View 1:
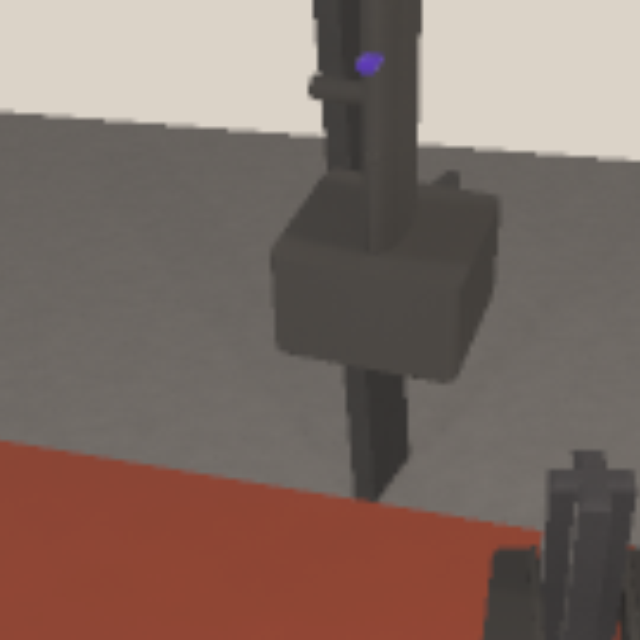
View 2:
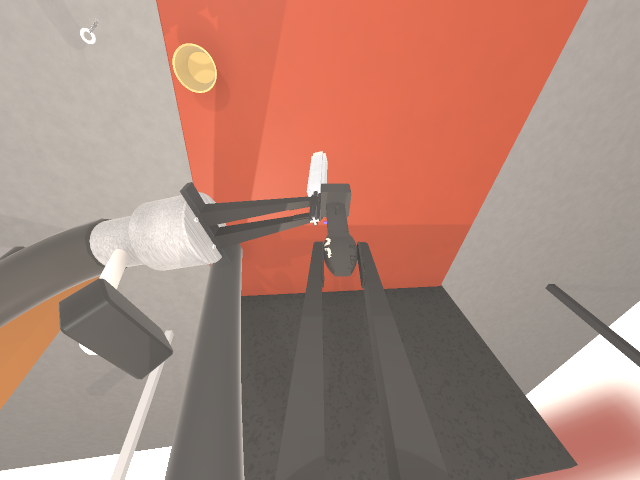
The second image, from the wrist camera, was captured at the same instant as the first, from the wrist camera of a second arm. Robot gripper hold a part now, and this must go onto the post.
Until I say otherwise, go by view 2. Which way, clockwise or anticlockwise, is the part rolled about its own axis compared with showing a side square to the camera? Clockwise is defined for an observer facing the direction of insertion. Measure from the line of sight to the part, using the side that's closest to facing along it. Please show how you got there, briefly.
Across its leading end, its midline runs from [320, 195] to [348, 196]
Square to the camera, that would run from [320, 197] to [348, 194]
So it's rolled about 9° clockwise
Answer: clockwise
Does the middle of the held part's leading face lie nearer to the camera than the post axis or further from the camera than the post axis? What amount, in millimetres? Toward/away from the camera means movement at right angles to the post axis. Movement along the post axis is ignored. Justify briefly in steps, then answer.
View 2: leading end at [334, 195], post at [314, 221]
View 1: leading end at [388, 319], post at [592, 474]
Let g be the gap along the axis, d the offset away from view 2's camera, and s the offset to the right in view 2
s ≈ 15.6 mm
In view 2 it looks -20.7 mm out along the axis: 0.58 g + 0.82 d - 0.05 s = -20.7
In view 1 it looks 16.2 mm out along the axis: 0.74 g - 0.06 d + 0.67 s = 16.2
Solving: g = 5.5 mm, d = -28.2 mm
Answer: 28.2 mm nearer
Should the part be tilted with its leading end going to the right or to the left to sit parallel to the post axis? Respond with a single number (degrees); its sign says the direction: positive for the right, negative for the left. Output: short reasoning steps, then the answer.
Leading end at [334, 195]
50 mm back along its center line: [338, 238]
If it were straight, that would be at [335, 235]
The difference has a component of 3.6 px to the right
At about 1.58 px/mm, that's 3.6 / 1.58 = 2.3 mm
Its rear end leans asin(2.3 / 50) = 3° that way, so its leading end points to the left
Answer: 3
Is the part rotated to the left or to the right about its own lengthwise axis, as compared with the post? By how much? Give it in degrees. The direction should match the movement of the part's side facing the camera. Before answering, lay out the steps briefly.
Across its leading end, its midline runs from [320, 195] to [348, 196]
Matched to the post, that would run from [320, 198] to [348, 193]
So it's rolled about 14° to the right
Answer: 14° right
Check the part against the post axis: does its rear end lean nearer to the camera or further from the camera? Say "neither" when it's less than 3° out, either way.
neither
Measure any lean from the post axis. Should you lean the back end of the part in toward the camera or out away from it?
toward
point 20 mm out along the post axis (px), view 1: [608, 327]
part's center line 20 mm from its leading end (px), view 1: [390, 164]
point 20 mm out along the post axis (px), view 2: [313, 235]
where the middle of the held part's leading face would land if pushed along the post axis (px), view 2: [334, 192]
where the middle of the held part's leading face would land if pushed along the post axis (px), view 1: [390, 354]
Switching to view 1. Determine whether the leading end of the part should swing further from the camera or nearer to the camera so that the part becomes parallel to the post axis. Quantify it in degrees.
2° further
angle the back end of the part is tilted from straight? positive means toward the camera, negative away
-2°
